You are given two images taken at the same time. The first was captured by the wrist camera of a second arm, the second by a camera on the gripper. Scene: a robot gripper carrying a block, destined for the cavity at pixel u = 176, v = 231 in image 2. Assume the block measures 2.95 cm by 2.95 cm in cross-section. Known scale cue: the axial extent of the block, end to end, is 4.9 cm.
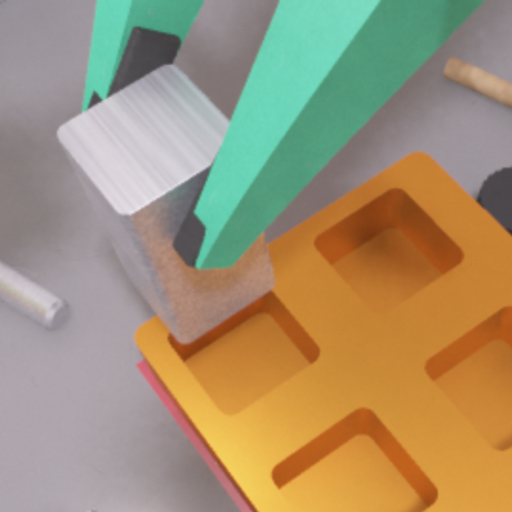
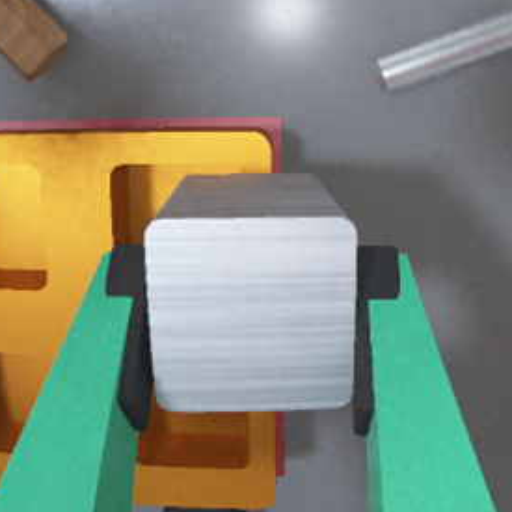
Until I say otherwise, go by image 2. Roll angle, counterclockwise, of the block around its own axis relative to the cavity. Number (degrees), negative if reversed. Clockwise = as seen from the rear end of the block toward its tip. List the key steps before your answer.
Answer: Across its tip, its midline runs from (181, 242) to (319, 240)
Matched to the cavity, that would run from (181, 242) to (319, 240)
So it's rolled about 0°
=> 0
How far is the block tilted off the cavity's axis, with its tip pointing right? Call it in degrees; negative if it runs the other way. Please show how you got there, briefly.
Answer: Tip at (250, 242)
30 mm back along its center line: (251, 282)
If it were straight, that would be at (240, 284)
The difference has a component of 10.6 px right
At about 5.93 px/mm, that's 10.6 / 5.93 = 1.8 mm
Its rear end leans asin(1.8 / 30) = 3° that way, so its tip points left
=> -3
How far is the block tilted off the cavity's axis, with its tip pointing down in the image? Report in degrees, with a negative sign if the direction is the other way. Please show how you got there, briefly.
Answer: Tip at (250, 242)
30 mm back along its center line: (251, 282)
If it were straight, that would be at (240, 284)
The difference has a component of 1.6 px up in the image
At about 5.65 px/mm, that's 1.6 / 5.65 = 0.3 mm
Its rear end leans asin(0.3 / 30) = 1° that way, so its tip points down in the image
=> 1
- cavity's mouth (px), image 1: (243, 344)
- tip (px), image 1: (200, 278)
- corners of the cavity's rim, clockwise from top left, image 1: (162, 335), (258, 273), (325, 354), (227, 420)
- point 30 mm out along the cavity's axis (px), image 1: (226, 281)
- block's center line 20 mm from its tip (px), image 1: (182, 227)
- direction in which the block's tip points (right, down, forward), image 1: [0.10, 0.39, 0.92]
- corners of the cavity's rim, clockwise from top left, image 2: (108, 164), (243, 163), (245, 295), (116, 293)
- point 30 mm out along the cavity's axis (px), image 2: (150, 266)
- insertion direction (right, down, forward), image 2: [-0.03, -0.13, 0.99]
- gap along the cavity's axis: 10.0 mm
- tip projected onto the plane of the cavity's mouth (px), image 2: (252, 231)
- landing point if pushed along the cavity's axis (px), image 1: (207, 299)
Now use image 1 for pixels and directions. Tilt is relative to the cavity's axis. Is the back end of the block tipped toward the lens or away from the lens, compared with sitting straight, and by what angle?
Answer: Away from the lens, 3°
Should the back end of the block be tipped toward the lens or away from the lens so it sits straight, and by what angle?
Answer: Toward the lens, 3°
